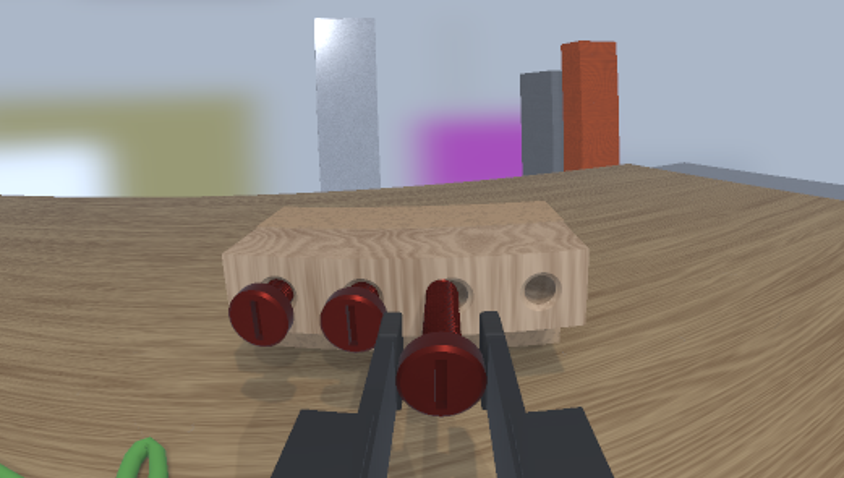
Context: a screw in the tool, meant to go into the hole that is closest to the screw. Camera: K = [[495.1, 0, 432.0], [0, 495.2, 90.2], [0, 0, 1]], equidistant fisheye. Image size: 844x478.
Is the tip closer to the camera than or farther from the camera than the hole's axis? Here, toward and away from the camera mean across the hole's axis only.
Closer
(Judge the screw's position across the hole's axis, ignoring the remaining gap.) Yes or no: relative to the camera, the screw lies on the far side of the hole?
No
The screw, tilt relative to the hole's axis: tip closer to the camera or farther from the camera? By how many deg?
0°
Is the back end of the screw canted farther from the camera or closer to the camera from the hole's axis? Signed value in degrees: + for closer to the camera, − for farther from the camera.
0
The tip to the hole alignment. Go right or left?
Right
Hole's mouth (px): (452, 297)
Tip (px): (441, 293)
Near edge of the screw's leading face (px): (441, 279)
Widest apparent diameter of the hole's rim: 33 px
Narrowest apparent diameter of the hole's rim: 29 px
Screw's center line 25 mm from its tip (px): (441, 323)
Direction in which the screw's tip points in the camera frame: [0.02, 0.01, 1.00]
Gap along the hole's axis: 6.8 mm
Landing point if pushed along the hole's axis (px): (441, 286)
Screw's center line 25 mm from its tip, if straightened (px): (442, 323)
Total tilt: 0°
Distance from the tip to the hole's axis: 6.0 mm
